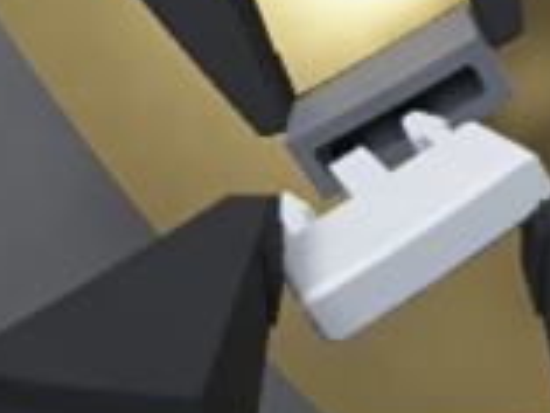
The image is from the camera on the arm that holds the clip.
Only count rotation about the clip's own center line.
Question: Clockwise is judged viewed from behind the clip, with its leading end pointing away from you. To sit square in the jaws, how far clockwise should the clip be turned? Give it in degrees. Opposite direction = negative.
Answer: 29
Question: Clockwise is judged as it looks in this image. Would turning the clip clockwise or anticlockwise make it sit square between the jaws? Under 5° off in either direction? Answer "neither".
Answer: Clockwise
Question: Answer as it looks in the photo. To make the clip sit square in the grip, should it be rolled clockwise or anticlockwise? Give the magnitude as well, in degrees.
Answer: Clockwise, 29°
